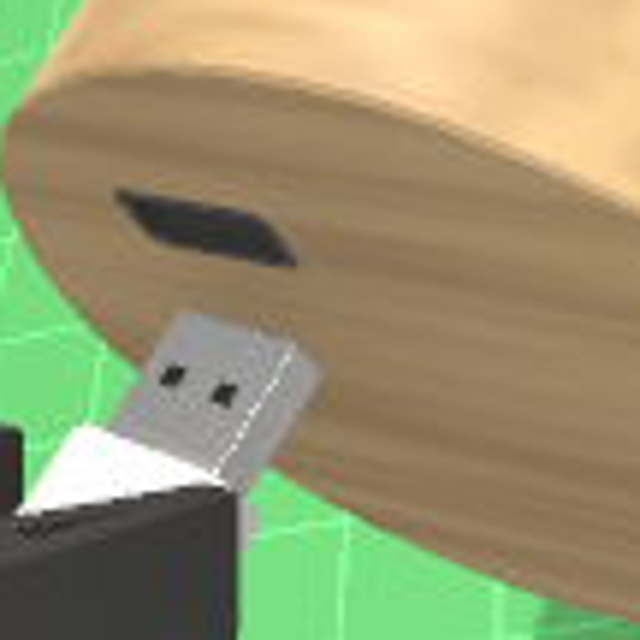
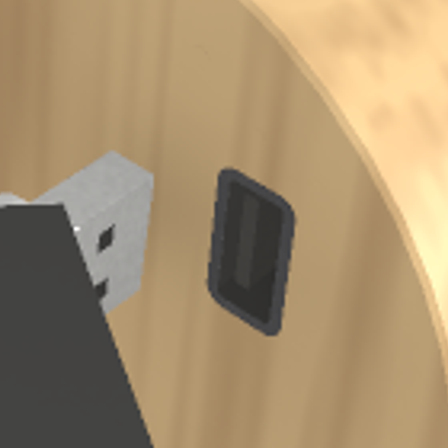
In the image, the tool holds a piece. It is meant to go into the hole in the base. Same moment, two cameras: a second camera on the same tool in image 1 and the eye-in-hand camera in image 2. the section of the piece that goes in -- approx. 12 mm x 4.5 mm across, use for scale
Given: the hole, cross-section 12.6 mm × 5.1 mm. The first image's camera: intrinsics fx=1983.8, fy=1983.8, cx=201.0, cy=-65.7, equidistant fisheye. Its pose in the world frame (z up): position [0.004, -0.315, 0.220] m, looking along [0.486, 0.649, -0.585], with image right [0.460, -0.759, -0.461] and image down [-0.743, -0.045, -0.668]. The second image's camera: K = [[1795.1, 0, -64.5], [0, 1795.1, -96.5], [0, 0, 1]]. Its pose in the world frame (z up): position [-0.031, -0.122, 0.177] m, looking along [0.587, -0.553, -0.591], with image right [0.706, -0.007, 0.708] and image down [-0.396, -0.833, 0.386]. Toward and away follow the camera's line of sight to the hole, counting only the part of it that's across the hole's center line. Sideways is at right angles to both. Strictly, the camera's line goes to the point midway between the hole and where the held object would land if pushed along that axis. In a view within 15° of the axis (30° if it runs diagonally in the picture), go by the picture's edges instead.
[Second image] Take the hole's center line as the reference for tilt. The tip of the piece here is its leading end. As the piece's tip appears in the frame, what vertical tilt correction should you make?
Tip tilted up
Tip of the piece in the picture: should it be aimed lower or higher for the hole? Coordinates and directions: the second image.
higher
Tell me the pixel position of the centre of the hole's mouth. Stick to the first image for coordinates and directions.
[204, 229]
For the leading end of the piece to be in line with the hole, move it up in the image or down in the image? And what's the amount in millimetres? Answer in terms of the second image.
down, 8.0 mm
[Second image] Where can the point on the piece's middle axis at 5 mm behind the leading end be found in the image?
[86, 247]
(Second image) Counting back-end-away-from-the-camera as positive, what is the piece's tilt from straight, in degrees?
-4 degrees
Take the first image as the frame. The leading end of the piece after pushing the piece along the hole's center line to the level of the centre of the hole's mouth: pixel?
[271, 303]
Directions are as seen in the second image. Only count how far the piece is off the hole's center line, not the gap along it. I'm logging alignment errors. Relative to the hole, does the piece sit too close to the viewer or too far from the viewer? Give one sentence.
It sits too far from the viewer.
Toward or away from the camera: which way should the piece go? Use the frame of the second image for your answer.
Toward the camera
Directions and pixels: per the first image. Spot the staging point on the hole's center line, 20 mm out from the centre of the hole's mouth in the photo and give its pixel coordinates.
[72, 460]
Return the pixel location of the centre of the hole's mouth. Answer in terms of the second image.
[249, 253]
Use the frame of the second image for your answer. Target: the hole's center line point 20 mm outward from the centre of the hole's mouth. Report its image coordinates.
[81, 395]
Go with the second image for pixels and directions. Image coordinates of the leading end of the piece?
[127, 220]
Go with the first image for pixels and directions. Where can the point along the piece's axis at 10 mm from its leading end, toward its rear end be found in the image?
[182, 448]
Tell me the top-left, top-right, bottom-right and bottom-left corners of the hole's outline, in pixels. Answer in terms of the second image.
[230, 177], [284, 209], [268, 326], [217, 293]
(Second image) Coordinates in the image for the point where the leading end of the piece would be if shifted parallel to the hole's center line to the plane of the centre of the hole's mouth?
[152, 200]
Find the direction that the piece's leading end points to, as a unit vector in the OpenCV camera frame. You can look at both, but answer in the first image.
[0.52, -0.74, 0.43]
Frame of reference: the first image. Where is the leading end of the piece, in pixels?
[252, 339]
